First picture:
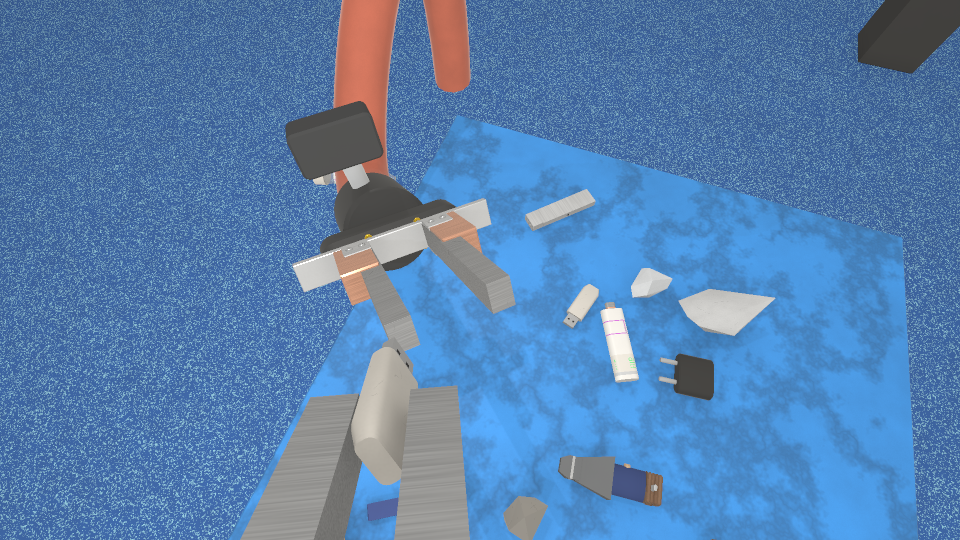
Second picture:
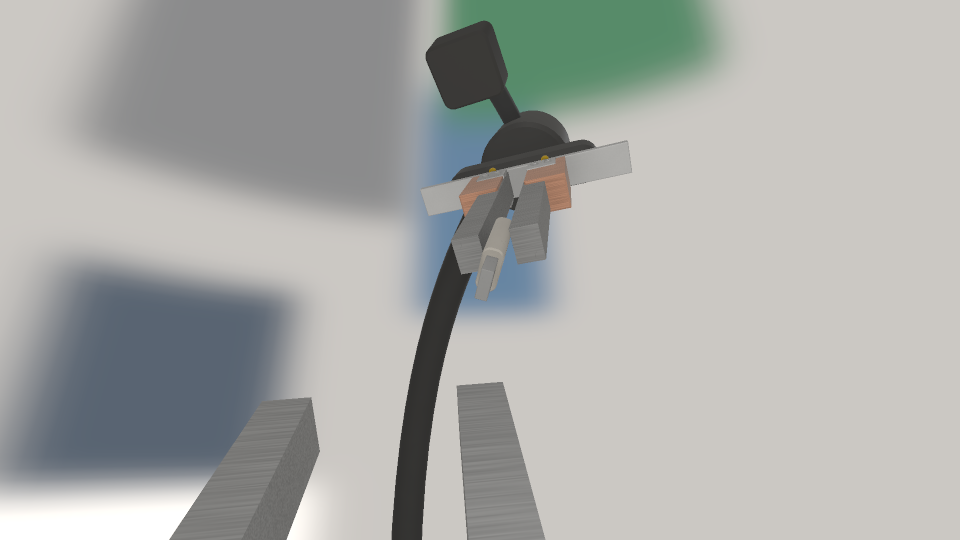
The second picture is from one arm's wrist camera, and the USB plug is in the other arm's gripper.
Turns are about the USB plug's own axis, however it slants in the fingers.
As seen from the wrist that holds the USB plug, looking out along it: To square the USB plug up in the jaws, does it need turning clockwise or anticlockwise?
clockwise

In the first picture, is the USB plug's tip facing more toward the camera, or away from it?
away

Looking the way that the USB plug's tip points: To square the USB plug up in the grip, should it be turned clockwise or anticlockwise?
clockwise
